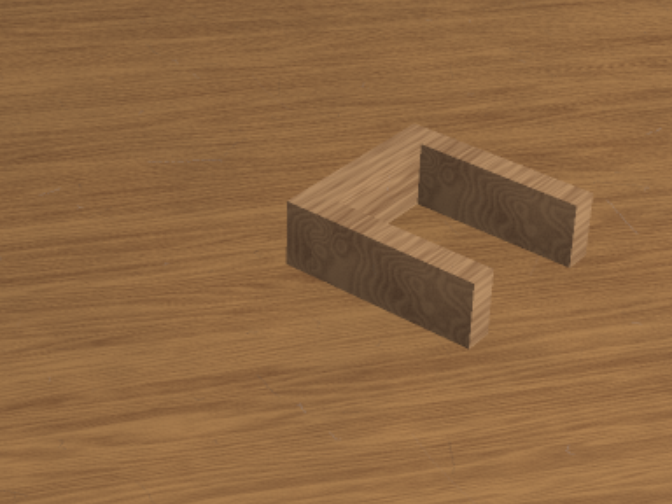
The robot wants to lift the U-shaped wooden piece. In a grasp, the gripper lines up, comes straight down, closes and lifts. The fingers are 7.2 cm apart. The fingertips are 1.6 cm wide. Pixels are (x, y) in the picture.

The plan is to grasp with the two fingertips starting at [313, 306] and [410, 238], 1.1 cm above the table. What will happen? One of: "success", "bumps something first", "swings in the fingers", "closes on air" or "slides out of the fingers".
success
